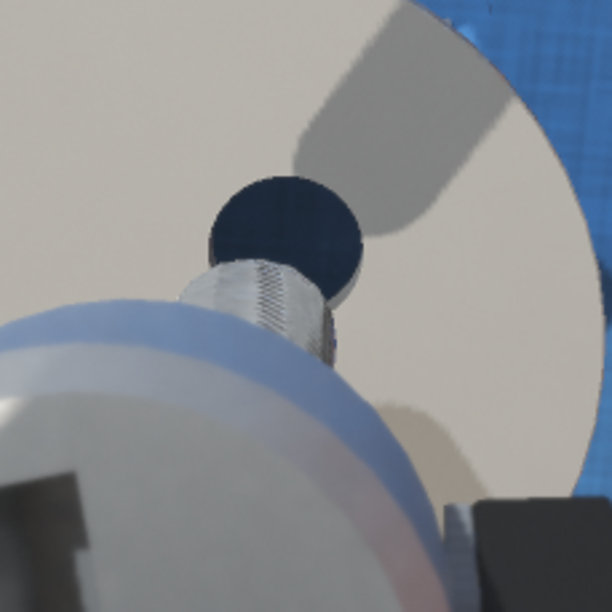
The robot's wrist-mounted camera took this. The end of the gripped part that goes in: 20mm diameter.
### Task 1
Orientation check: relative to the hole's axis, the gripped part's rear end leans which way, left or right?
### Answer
left
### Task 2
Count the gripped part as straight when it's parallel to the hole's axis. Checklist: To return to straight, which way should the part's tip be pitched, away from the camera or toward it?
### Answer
The tip should be pitched 9° toward the camera.
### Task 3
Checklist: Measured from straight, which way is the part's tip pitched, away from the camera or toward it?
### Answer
The tip is pitched 9° away from the camera.
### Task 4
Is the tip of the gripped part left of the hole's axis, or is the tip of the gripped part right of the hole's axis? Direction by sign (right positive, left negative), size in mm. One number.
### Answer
-2.1
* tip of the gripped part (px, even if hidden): (251, 343)
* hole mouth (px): (285, 251)
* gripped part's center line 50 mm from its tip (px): (205, 449)
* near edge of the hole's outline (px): (299, 177)
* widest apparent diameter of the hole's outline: 155 px
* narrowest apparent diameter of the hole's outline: 149 px
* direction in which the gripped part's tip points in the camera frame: [-0.03, 0.05, 1.00]
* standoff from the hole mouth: 37.7 mm
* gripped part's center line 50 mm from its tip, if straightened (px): (210, 548)
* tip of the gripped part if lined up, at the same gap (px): (269, 347)
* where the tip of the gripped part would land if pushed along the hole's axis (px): (270, 248)
